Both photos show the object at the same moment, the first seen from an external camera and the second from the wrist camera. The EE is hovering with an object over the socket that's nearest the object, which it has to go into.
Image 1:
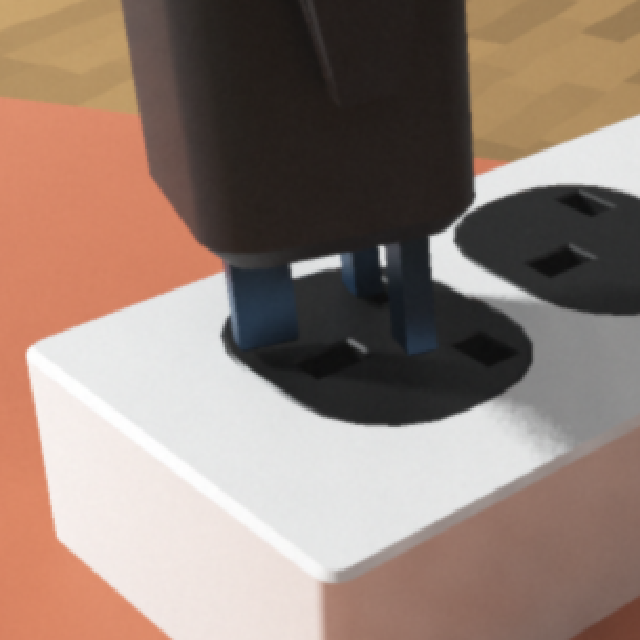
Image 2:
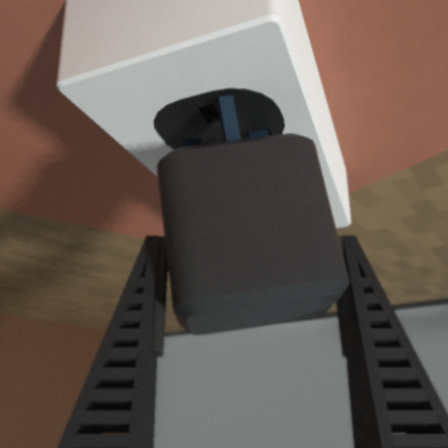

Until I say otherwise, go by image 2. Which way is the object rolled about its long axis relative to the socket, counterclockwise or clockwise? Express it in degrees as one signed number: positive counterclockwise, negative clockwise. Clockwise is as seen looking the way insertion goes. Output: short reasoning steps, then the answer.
Across its tip, its midline runs from [180, 124] to [269, 113]
Matched to the socket, that would run from [184, 134] to [268, 103]
So it's rolled about 22° clockwise
Answer: -22

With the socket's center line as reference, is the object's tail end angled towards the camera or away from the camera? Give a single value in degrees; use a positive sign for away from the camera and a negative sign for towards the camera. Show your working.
If it were straight, the object would be seen about 56° from end-on
It's seen about 54° from end-on
Its tail end leans 56 - 54 = 2° towards the camera, so its tip points away from the camera
Answer: -2

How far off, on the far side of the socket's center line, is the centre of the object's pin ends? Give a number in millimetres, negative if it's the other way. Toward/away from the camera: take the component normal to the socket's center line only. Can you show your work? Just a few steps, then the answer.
Image 2: tip at [225, 119], socket at [219, 127]
Image 1: tip at [320, 331], socket at [376, 339]
Let g be the gap along the axis, d the offset away from image 2's camera, and s the offset to the right in image 2
s ≈ 1.9 mm
In image 2 it looks -2.5 mm out along the axis: 0.84 g + 0.55 d = -2.5
In image 1 it looks -7.4 mm across the axis (right is positive): 0.94 d - 0.33 s = -7.4
Solving: g = 1.7 mm, d = -7.2 mm
Answer: -7.2

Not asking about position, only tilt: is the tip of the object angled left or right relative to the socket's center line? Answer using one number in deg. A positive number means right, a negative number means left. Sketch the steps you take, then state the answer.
Tip at [225, 119]
50 mm back along its center line: [251, 269]
If it were straight, that would be at [227, 273]
The difference has a component of 24.5 px right
At about 3.58 px/mm, that's 24.5 / 3.58 = 6.8 mm
Its tail end leans asin(6.8 / 50) = 8° that way, so its tip points left
Answer: -8

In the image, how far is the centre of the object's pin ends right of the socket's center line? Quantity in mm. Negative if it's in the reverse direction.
1.9

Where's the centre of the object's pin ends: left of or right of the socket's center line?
right
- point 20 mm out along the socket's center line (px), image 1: [375, 201]
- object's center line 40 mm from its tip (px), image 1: [286, 22]
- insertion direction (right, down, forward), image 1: [-0.01, 0.78, 0.62]
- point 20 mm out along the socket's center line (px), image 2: [219, 183]
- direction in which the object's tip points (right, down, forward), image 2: [-0.14, -0.94, 0.32]
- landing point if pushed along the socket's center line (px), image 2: [225, 114]
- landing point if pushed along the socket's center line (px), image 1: [321, 342]

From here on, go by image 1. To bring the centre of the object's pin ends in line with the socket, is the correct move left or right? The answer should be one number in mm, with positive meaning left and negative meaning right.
-7.4

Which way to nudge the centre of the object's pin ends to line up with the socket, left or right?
right
